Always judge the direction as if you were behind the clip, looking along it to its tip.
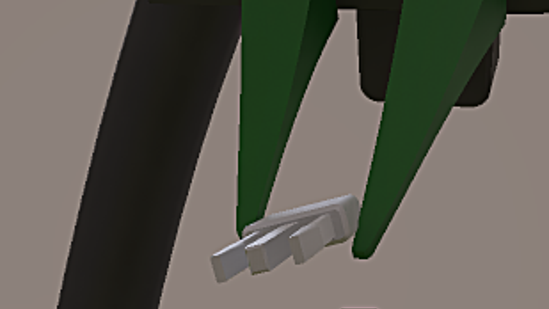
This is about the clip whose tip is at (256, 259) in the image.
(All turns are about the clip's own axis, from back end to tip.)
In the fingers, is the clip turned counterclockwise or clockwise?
clockwise

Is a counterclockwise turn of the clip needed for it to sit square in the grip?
yes

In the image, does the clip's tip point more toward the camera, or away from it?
toward
